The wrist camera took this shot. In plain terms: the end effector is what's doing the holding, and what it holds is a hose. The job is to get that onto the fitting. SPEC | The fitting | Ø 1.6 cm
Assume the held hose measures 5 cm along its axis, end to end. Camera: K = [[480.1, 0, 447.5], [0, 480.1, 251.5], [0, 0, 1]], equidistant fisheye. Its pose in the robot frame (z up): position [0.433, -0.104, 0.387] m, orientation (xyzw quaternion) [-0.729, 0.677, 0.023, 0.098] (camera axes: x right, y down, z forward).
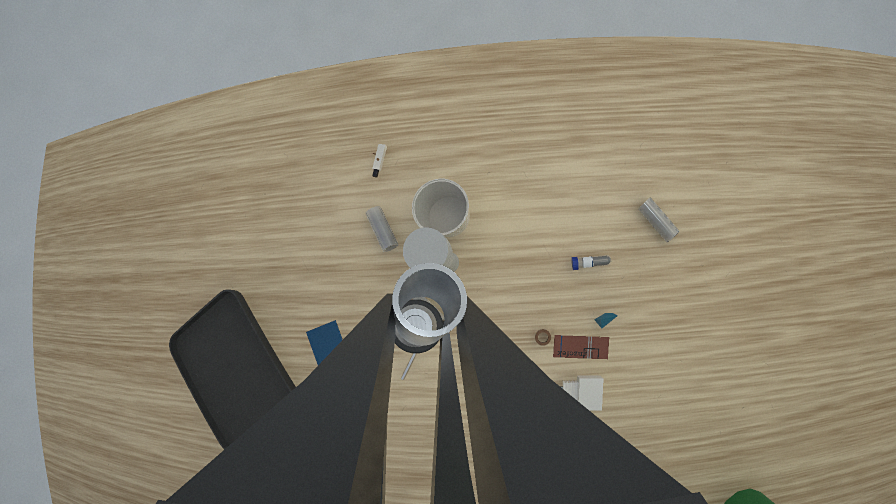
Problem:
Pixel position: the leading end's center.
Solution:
[421, 318]

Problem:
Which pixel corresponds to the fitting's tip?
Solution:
[415, 325]

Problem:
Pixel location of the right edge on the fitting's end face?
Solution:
[432, 325]

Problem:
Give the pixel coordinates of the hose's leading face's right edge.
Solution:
[448, 319]

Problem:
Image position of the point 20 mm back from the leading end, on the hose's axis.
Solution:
[424, 312]

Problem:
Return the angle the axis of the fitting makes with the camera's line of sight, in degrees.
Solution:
1.5

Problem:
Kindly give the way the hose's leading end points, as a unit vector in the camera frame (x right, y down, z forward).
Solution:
[-0.10, 0.24, 0.97]

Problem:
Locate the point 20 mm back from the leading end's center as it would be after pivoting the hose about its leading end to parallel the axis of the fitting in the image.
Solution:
[421, 316]

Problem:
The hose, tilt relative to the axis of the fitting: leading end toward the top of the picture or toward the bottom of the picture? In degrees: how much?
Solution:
4.0 deg down

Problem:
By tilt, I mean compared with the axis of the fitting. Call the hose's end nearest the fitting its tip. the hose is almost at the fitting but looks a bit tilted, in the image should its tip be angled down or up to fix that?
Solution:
its tip should be angled up.

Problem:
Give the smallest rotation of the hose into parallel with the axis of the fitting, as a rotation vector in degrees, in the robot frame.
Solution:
[-2, -4, -1]

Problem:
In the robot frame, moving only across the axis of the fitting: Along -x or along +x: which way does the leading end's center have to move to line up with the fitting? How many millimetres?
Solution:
2.6 mm -x

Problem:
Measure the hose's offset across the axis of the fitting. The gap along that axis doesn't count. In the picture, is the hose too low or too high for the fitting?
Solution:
It's too high in the picture.

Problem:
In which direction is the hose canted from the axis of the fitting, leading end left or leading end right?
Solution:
left

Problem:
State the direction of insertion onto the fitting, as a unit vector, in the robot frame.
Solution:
[-0.08, 0.21, -0.97]
